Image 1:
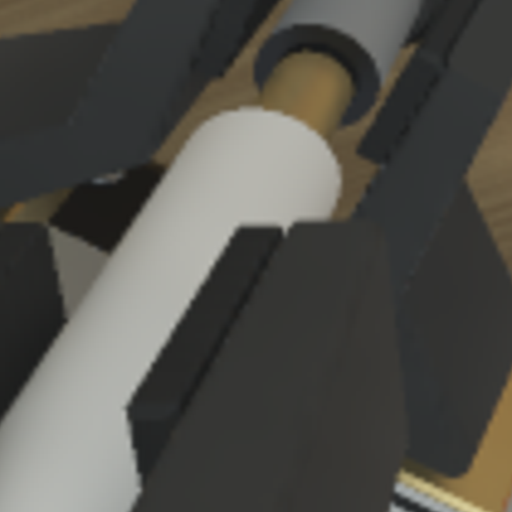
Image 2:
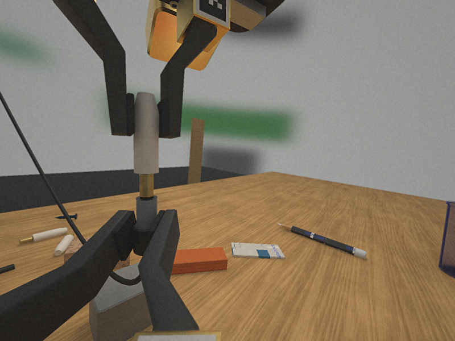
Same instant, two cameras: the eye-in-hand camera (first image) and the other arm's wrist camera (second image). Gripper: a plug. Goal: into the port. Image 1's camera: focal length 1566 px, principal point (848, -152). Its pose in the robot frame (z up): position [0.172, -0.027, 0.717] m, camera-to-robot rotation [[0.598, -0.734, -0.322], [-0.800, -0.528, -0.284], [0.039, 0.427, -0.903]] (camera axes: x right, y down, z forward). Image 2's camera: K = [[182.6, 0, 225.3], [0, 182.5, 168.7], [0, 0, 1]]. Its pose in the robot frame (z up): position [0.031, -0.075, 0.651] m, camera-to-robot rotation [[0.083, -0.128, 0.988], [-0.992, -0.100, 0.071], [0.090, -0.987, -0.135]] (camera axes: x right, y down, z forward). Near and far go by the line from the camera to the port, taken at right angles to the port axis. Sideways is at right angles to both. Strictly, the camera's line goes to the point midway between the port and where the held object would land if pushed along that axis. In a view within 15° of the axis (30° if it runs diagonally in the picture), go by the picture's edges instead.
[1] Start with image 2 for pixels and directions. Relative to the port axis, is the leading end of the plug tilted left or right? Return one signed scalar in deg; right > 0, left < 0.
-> -0.2
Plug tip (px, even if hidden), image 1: (315, 79)
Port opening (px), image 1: (316, 77)
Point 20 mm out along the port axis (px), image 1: (209, 264)
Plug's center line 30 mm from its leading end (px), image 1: (137, 393)
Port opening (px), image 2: (146, 197)
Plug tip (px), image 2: (146, 197)
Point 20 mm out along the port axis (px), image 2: (146, 151)
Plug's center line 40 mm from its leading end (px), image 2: (146, 101)
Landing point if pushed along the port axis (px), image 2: (146, 197)
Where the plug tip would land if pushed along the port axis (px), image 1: (316, 78)
